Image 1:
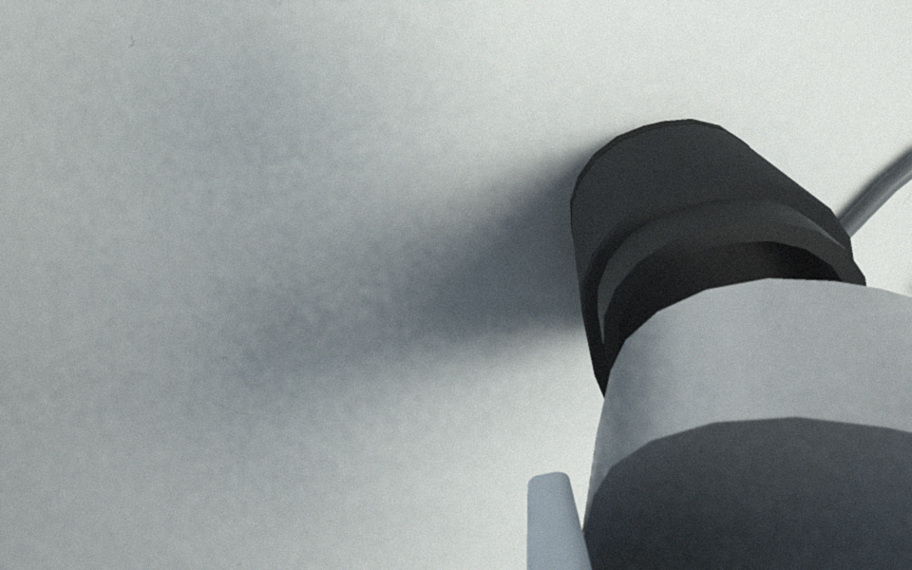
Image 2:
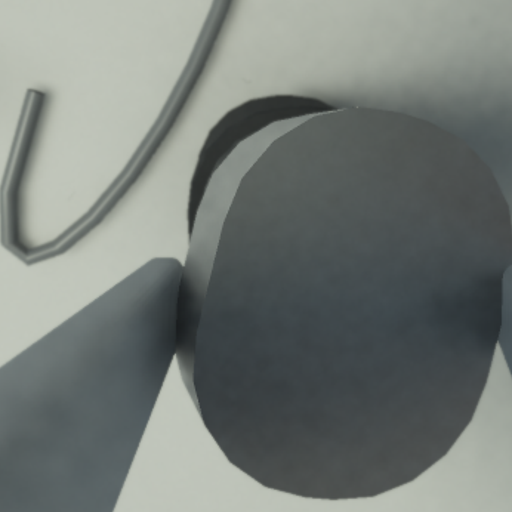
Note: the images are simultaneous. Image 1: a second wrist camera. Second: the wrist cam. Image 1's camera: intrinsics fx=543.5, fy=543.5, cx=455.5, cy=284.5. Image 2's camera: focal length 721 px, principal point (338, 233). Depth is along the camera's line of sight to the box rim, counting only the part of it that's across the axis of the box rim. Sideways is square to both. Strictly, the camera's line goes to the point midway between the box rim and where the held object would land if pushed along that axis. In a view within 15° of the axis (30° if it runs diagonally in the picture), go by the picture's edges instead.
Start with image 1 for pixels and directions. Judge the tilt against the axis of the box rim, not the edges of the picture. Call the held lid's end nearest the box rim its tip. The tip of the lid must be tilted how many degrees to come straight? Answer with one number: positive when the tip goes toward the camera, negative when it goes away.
-3°
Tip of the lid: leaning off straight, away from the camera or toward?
Toward
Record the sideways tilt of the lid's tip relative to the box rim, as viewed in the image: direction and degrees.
Right, 14°
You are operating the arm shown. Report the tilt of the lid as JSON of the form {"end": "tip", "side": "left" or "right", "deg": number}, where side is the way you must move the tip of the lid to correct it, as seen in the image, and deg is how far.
{"end": "tip", "side": "left", "deg": 14}
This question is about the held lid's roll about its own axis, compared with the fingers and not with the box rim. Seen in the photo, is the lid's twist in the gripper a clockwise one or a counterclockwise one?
It's a clockwise twist.
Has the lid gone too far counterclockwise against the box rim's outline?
No
